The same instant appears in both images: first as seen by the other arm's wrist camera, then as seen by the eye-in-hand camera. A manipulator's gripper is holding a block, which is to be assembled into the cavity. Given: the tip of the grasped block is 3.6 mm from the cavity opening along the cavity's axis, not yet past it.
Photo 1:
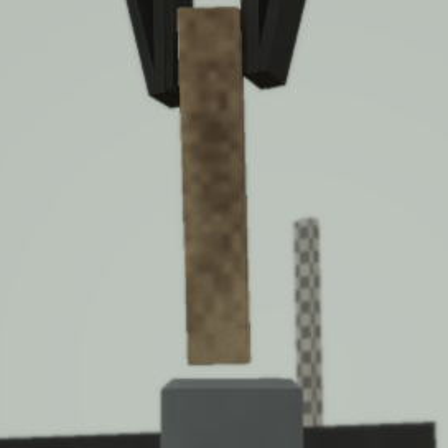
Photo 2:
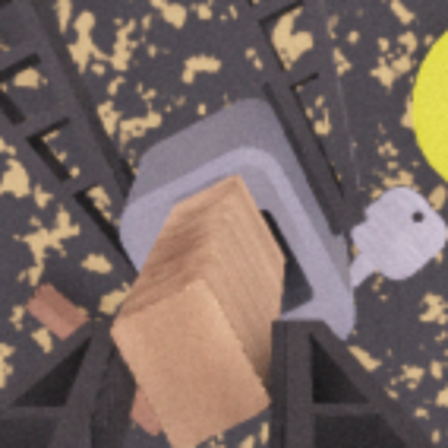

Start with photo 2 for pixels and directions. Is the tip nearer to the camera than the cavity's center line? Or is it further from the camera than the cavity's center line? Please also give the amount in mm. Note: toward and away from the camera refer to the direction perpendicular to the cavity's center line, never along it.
6.8 mm nearer
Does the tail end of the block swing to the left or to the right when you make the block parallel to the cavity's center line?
right
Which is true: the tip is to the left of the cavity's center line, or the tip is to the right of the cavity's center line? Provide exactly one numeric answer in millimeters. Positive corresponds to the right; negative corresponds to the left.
-4.9
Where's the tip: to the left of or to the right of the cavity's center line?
left
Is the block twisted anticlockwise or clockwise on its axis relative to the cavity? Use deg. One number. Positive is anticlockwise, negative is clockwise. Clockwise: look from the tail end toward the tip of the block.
0
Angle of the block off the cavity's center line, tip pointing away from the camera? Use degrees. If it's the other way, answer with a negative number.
6
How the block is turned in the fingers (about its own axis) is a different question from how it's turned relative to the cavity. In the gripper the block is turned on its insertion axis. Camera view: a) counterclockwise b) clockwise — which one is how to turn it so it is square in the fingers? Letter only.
b
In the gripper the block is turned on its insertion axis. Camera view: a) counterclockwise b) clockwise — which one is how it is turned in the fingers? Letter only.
a
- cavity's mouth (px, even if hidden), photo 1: (220, 381)
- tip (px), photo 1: (220, 363)
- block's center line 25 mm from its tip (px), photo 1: (217, 245)
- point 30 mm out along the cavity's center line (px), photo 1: (220, 249)
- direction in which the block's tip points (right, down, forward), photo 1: [0.02, 1.00, 0.05]
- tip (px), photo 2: (228, 235)
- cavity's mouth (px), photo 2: (256, 270)
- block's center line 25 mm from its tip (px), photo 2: (218, 272)
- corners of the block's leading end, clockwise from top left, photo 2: (169, 207), (238, 171), (287, 263), (218, 298)
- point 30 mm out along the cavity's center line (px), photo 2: (253, 339)
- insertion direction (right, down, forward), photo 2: [0.01, -0.24, 0.97]
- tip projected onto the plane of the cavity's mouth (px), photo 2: (229, 228)
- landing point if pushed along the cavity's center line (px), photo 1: (220, 380)
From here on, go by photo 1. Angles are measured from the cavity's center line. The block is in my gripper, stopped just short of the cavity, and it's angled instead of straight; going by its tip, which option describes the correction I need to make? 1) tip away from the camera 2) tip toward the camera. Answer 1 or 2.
2
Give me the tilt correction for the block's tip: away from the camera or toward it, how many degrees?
Toward the camera, 6°
